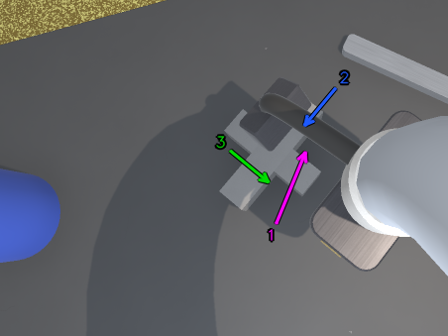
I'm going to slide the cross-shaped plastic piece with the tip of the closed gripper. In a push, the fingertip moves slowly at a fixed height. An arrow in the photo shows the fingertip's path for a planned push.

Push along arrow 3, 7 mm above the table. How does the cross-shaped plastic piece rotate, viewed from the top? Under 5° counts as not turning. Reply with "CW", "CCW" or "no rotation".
CCW
